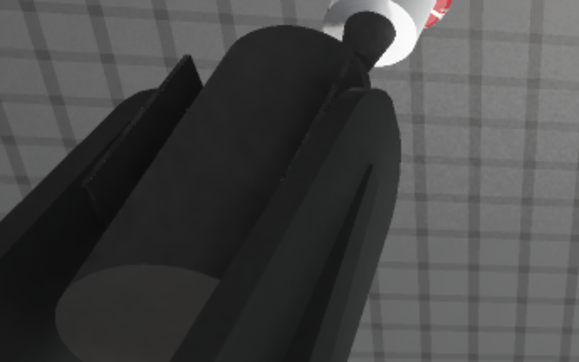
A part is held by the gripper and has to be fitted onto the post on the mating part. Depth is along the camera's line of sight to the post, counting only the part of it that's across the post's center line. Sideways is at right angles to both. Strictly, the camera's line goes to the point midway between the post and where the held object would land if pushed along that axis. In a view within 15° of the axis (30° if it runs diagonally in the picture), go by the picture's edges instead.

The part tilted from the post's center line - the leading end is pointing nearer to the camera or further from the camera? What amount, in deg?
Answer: Further, 1°

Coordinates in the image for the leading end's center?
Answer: (298, 80)

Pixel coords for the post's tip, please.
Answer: (354, 64)

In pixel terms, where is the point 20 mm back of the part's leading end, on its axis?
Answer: (222, 224)

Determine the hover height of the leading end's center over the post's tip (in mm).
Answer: 2.5 mm

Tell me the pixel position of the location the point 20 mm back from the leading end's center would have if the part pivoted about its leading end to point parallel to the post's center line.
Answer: (219, 226)

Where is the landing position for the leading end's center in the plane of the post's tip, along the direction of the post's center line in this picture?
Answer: (305, 66)
